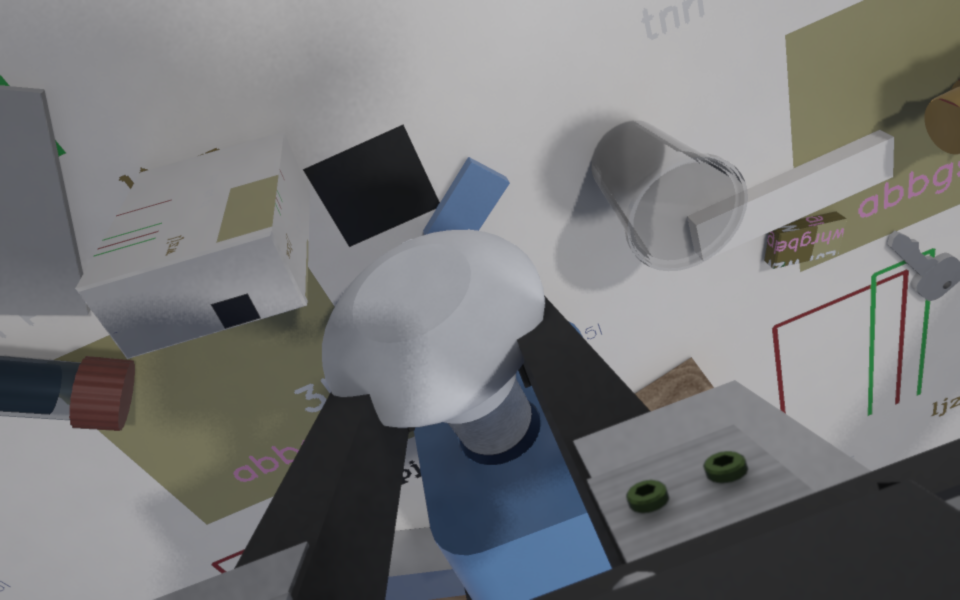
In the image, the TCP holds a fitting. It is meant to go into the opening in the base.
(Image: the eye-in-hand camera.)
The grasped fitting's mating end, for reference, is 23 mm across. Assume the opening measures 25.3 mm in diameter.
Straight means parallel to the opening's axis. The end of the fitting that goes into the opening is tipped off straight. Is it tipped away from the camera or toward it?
away
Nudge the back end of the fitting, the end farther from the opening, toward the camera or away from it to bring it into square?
Away from it
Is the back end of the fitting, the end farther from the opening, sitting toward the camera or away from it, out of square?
Toward the camera
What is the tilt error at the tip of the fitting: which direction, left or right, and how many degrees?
Right, 6°
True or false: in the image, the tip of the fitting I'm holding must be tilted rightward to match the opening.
False
